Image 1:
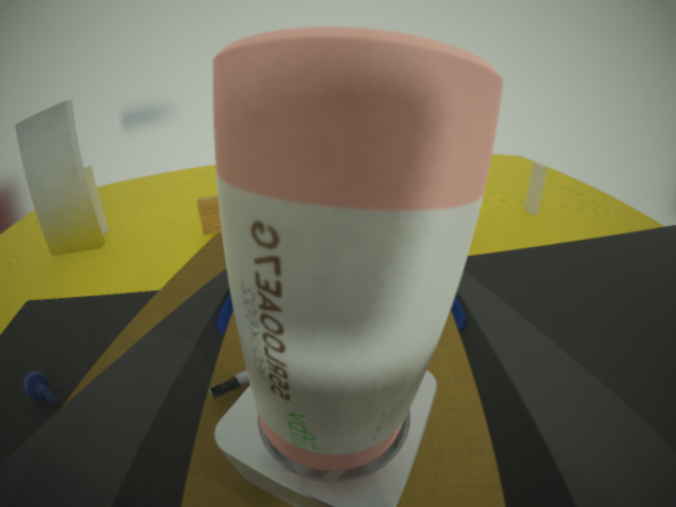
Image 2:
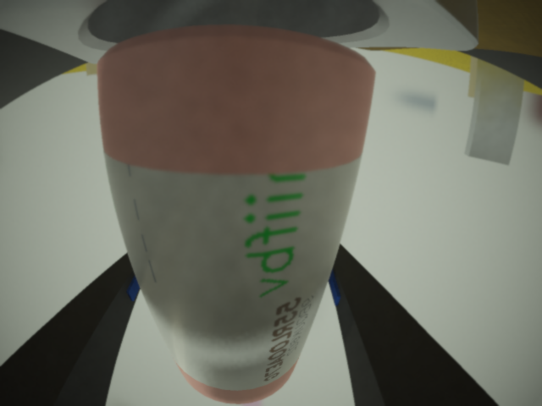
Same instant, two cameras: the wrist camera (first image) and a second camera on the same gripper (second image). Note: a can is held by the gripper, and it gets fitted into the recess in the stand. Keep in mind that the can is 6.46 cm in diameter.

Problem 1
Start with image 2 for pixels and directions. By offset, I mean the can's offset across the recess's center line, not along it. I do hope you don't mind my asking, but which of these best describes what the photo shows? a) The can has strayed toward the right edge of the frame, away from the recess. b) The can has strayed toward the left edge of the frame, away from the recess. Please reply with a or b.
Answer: a

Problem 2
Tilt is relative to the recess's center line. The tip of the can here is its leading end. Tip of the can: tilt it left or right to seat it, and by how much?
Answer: Left by 4°

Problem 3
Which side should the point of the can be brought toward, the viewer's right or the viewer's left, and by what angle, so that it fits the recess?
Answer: The viewer's left, 4°

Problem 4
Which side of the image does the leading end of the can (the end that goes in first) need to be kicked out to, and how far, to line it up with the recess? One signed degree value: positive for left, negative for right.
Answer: 4°

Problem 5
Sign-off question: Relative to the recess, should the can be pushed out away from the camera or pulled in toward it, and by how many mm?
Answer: Out away from the camera, 1.2 mm

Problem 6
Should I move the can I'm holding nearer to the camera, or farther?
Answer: I should move it farther.
